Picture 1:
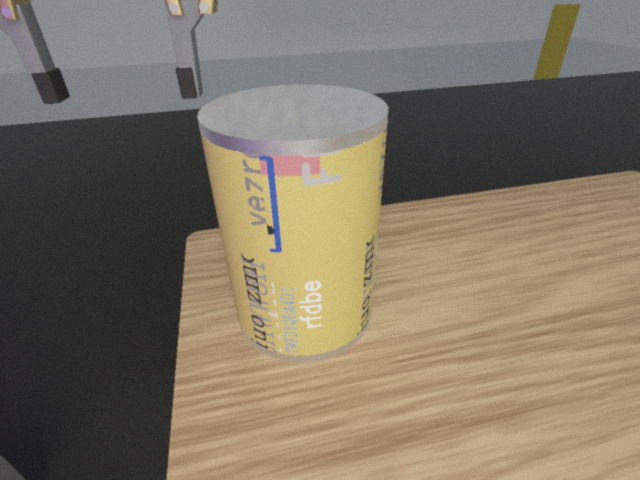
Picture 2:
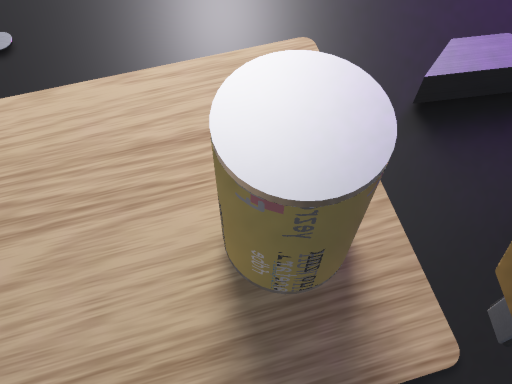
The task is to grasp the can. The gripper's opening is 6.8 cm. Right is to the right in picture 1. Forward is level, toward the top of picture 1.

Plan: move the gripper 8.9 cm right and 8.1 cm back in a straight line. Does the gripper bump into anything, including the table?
Yes.
